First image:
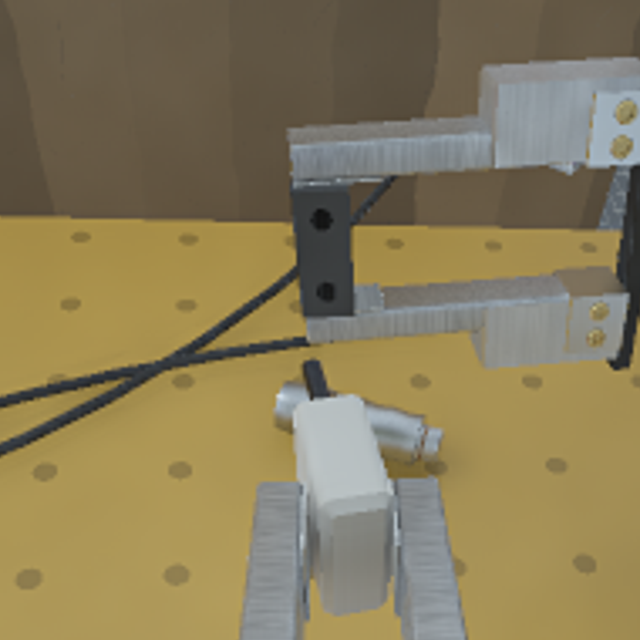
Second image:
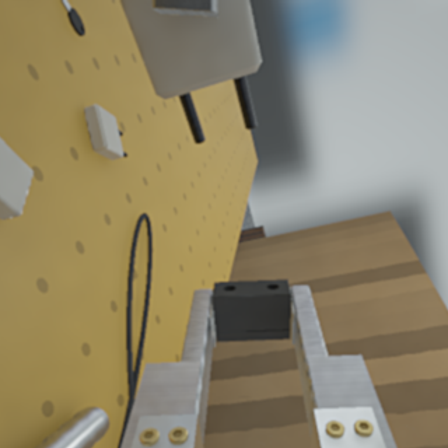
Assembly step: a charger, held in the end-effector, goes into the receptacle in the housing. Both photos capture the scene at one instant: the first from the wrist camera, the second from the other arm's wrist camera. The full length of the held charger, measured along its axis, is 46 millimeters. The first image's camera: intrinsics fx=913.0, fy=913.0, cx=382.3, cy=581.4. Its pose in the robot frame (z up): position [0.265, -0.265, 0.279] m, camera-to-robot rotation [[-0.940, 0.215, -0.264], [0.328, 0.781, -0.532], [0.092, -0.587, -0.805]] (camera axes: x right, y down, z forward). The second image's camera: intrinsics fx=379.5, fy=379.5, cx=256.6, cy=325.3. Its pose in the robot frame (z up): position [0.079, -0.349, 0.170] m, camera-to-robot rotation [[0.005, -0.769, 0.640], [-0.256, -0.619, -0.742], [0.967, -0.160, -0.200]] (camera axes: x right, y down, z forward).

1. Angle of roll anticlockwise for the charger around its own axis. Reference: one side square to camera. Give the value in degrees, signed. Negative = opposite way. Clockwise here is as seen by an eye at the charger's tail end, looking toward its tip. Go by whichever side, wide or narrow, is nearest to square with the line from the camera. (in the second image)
-7
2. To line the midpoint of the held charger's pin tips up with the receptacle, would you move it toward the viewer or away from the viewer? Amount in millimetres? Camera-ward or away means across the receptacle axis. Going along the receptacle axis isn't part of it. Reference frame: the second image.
toward, 3 mm
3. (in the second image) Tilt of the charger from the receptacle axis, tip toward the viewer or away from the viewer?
away
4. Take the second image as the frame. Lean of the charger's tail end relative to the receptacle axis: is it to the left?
yes
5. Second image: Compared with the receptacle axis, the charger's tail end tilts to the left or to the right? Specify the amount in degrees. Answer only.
left, 13°
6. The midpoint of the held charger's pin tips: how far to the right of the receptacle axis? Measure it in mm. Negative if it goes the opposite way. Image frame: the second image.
-7
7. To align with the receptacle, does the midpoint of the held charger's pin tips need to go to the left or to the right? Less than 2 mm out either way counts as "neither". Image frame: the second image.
right
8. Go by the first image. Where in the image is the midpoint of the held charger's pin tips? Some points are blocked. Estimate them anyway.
[312, 400]
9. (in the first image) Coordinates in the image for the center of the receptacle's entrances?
[324, 257]
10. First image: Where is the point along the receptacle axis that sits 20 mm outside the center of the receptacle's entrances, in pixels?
[324, 289]
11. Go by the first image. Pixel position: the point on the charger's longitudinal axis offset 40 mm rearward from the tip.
[352, 542]
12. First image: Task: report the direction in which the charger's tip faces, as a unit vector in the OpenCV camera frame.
[-0.23, -0.79, 0.56]
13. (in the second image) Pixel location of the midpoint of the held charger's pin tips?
[225, 135]
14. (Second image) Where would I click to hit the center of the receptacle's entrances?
[251, 287]
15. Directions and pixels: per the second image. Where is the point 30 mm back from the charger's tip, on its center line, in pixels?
[196, 33]
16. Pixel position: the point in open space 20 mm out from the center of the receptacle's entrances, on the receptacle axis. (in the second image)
[249, 243]
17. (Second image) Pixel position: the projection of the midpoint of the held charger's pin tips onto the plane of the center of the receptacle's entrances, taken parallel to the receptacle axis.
[235, 284]
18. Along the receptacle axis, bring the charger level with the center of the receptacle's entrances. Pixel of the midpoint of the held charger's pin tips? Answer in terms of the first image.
[314, 284]
